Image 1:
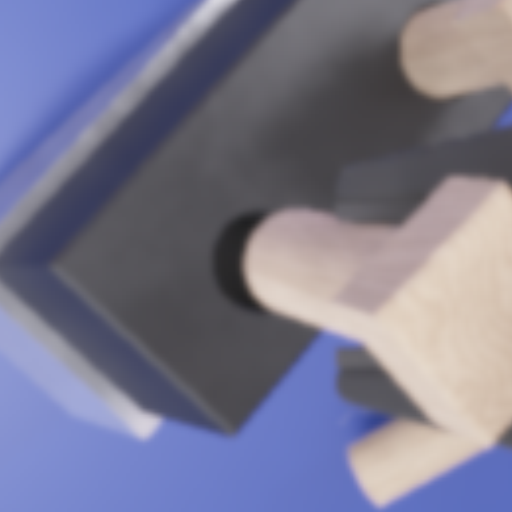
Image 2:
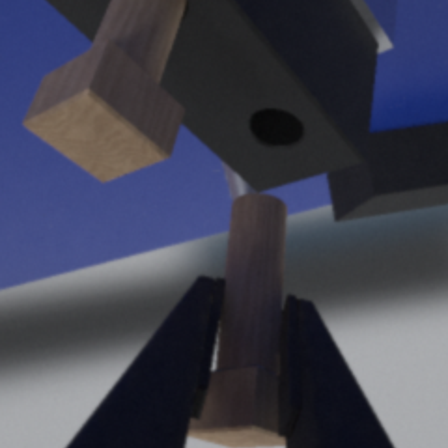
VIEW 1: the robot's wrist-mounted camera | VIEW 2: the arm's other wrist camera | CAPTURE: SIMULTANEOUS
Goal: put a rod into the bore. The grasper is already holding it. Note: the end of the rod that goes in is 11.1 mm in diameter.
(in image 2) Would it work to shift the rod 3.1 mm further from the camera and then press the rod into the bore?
Not yet. That move goes the wrong way. Swing the rod's back end 6° to the left, pivoting on its tip. Move the rod 3.1 mm nearer to the camera. Then guide it straight in.
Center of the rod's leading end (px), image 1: (295, 261)
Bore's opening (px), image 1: (261, 261)
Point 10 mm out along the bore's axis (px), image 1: (294, 260)
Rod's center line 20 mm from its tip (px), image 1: (371, 282)
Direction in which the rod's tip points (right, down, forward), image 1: [-0.40, -0.12, 0.91]
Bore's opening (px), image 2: (275, 129)
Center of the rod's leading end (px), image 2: (259, 207)
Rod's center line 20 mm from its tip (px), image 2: (252, 301)
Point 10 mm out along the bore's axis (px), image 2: (267, 168)
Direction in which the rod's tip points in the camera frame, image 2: [0.05, -0.90, 0.44]
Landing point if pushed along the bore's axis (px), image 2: (273, 138)
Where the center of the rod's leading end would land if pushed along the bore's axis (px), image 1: (237, 263)
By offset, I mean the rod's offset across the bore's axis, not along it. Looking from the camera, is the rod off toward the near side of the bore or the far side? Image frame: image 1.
Near side
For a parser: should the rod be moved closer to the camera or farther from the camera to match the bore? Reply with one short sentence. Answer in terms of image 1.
It should be moved farther from the camera.
